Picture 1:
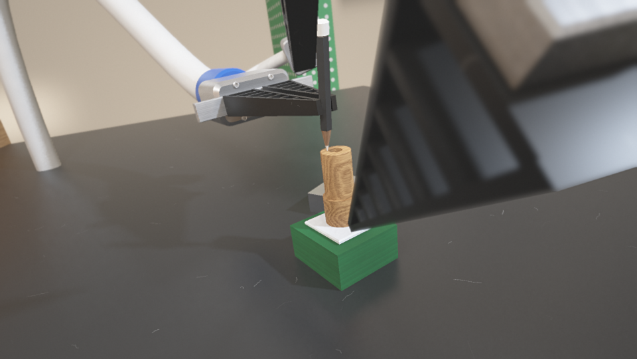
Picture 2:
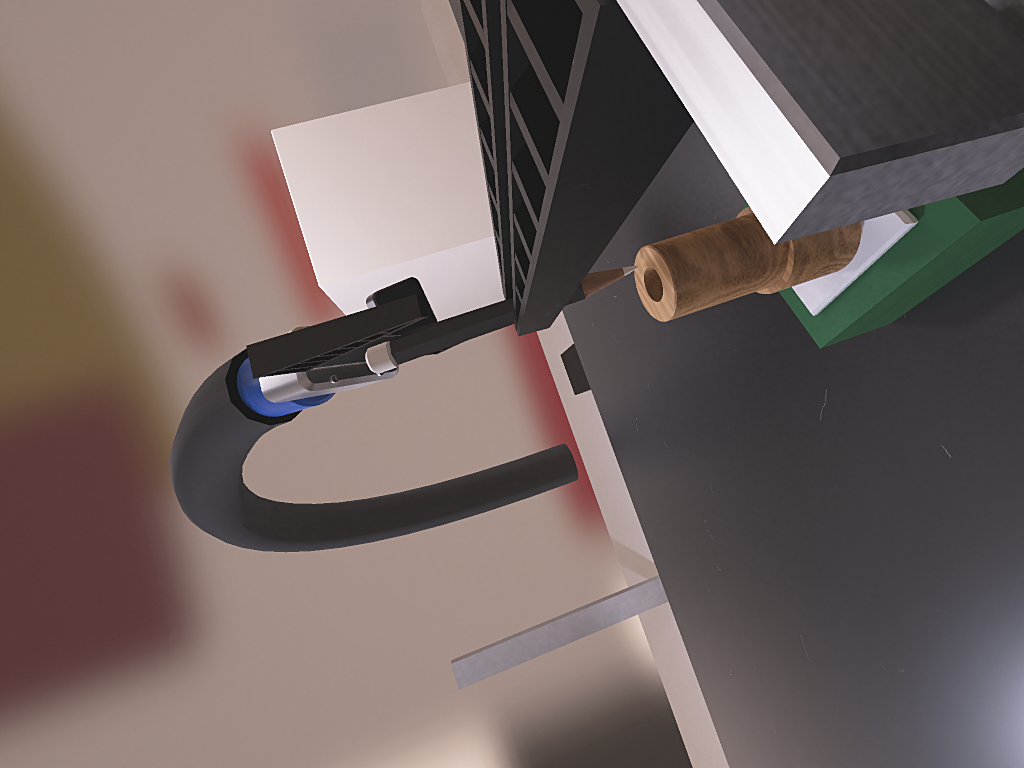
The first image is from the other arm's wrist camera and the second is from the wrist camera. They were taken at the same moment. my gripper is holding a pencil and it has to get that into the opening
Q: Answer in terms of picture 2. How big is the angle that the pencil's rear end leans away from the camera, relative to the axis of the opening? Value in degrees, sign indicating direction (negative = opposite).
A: 14
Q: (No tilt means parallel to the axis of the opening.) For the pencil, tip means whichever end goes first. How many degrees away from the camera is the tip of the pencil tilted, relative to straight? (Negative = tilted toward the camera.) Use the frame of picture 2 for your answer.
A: -14°
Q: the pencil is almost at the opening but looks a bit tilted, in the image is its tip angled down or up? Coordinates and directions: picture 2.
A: its tip is angled up.
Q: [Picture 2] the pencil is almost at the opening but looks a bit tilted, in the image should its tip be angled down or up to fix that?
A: its tip should be angled down.
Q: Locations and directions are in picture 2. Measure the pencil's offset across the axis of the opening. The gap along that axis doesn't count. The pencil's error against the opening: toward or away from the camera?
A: Away
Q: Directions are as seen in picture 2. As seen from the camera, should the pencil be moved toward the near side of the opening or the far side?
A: near
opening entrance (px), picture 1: [335, 150]
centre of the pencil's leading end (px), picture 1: [327, 150]
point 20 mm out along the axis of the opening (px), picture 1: [332, 122]
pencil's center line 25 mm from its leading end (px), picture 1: [325, 118]
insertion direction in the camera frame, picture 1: [0.12, 0.92, 0.37]
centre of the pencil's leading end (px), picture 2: [637, 266]
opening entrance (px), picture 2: [653, 284]
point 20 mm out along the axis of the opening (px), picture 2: [589, 305]
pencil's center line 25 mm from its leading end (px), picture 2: [555, 296]
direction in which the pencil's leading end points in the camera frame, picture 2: [0.94, -0.32, -0.12]
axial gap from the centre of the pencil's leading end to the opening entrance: 2 mm
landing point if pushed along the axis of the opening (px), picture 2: [642, 265]
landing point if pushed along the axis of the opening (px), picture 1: [327, 152]
